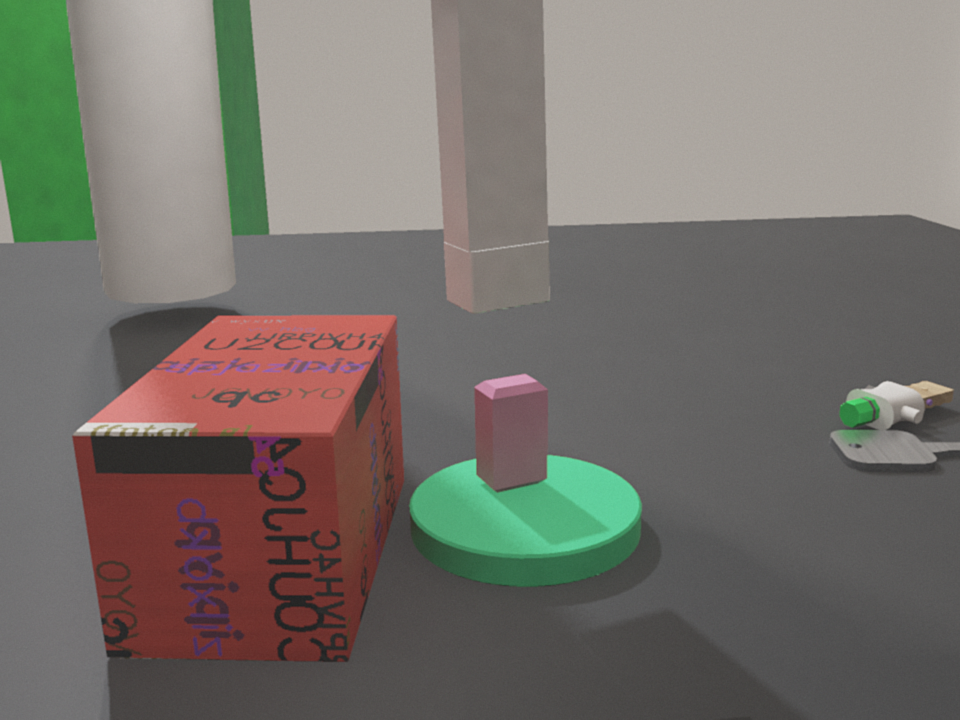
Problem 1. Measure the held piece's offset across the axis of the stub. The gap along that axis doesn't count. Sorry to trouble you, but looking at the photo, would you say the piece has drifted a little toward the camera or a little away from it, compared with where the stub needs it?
toward
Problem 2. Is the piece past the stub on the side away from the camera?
No
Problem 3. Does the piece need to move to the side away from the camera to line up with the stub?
Yes
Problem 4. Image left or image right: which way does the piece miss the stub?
Image left
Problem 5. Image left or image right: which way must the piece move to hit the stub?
Image right
